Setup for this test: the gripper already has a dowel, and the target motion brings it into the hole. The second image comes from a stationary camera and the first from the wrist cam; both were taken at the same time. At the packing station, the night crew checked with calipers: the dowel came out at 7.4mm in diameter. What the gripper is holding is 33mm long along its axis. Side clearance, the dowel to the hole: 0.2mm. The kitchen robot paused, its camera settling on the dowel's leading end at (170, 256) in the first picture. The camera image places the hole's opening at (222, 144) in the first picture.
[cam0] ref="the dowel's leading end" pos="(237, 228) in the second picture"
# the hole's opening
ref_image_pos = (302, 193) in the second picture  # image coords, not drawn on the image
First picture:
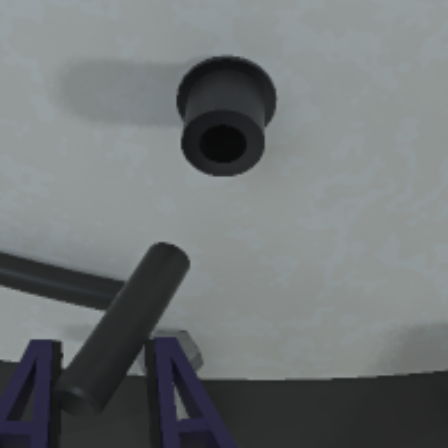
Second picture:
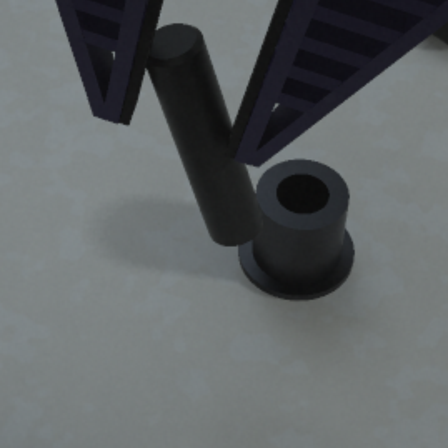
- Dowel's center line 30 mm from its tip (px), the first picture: (83, 390)
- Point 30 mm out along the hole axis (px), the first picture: (209, 276)
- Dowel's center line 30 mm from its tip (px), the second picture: (177, 59)
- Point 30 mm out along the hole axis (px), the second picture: (319, 39)
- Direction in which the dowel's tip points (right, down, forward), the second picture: [0.20, 0.67, 0.71]
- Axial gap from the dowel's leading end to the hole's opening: 10.0 mm
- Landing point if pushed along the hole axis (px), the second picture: (234, 274)
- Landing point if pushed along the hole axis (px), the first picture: (177, 217)
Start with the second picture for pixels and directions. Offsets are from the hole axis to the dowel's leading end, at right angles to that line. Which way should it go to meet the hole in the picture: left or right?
Right
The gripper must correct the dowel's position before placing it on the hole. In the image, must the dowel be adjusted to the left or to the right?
To the right
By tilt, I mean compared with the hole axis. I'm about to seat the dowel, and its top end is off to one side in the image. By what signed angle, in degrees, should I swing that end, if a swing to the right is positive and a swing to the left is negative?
16°
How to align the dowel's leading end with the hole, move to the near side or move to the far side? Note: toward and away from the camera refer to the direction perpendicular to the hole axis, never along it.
Far side
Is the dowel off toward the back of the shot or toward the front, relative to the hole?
Toward the front
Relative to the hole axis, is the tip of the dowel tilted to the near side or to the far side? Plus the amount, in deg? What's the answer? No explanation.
Near side, 1 deg
